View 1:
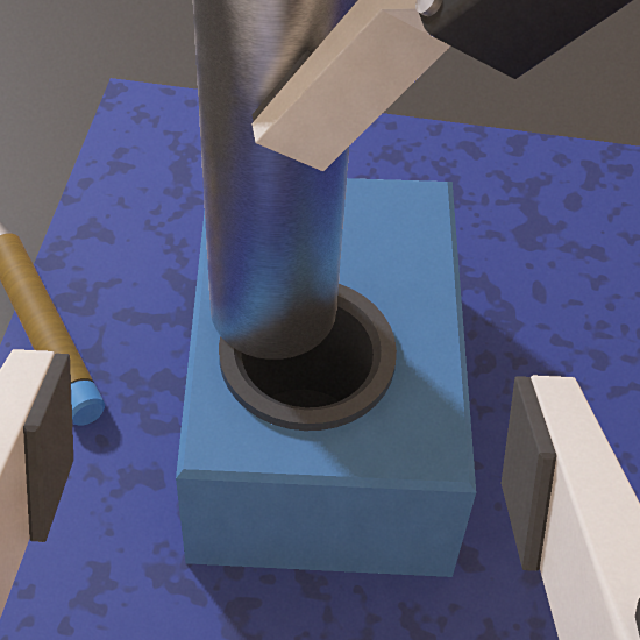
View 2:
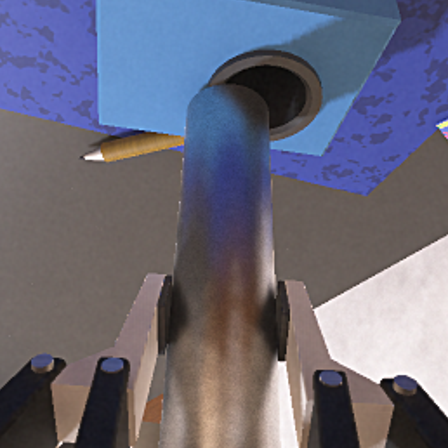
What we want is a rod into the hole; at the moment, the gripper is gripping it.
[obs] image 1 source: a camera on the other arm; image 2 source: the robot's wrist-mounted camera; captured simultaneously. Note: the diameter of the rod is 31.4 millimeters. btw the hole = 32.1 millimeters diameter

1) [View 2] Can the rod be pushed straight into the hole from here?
No. Shift the rod 13.3 mm right and 5.8 mm towards the camera. Then guide it straight in.
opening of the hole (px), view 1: (307, 347)
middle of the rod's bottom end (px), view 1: (273, 307)
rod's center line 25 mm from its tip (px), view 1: (274, 242)
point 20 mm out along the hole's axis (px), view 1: (309, 296)
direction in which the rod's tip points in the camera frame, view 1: [0.02, 0.64, 0.76]
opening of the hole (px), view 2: (263, 103)
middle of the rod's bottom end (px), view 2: (227, 115)
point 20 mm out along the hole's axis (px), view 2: (264, 144)
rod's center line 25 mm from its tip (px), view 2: (226, 167)
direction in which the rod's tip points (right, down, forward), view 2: [0.04, -0.85, 0.52]
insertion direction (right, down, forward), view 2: [0.04, -0.85, 0.52]
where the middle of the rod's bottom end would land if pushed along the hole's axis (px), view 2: (227, 115)
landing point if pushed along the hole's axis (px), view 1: (273, 307)
